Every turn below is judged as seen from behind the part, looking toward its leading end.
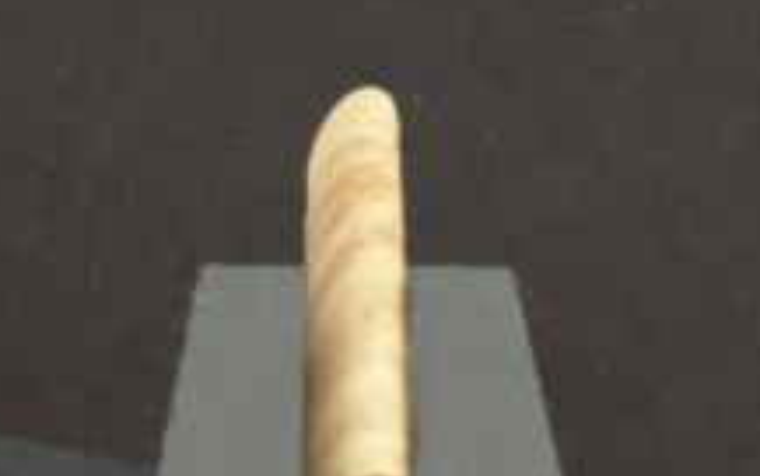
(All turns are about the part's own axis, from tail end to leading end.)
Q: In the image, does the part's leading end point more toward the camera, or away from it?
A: Away

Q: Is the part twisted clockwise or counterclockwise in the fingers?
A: Clockwise
